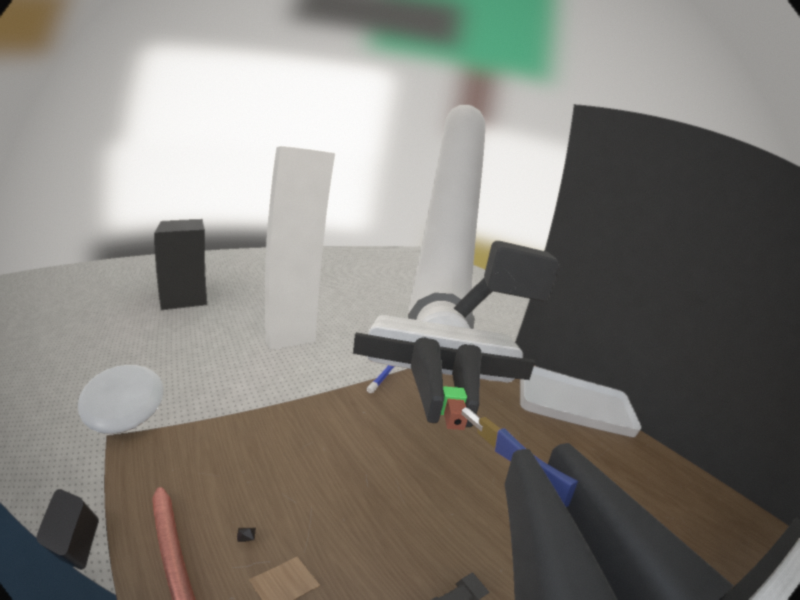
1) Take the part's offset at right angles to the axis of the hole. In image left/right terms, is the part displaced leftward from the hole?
No
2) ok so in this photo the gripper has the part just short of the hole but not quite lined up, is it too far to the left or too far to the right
too far to the right
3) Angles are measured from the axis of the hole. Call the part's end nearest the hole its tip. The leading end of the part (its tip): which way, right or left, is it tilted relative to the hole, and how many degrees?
Left, 19.8°
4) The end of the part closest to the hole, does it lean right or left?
It leans left.
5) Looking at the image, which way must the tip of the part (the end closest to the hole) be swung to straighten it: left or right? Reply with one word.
right
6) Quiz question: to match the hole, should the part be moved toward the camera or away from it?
Away from it
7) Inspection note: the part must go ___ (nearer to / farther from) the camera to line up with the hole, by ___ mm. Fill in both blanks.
Farther from, 13.0 mm
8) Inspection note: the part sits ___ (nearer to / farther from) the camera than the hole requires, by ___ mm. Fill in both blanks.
Nearer to, 13.0 mm
